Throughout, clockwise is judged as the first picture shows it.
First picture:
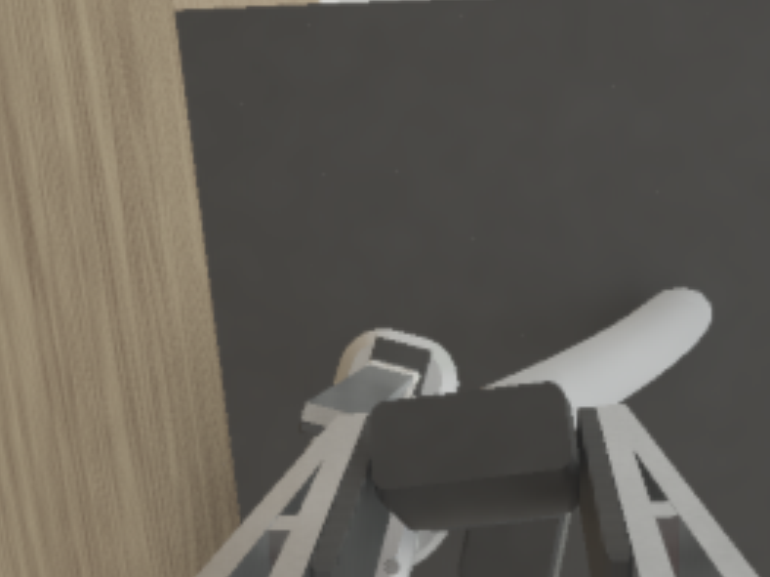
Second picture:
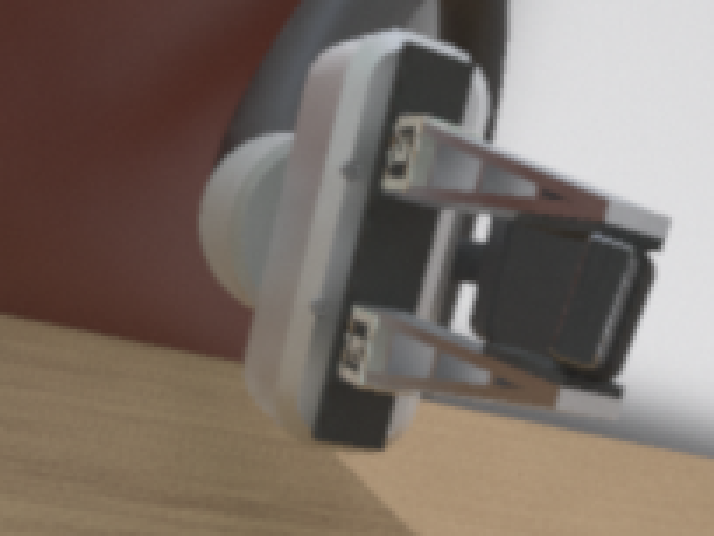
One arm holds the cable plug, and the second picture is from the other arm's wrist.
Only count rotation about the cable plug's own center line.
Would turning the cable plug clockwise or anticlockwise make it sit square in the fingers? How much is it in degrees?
clockwise, 4°
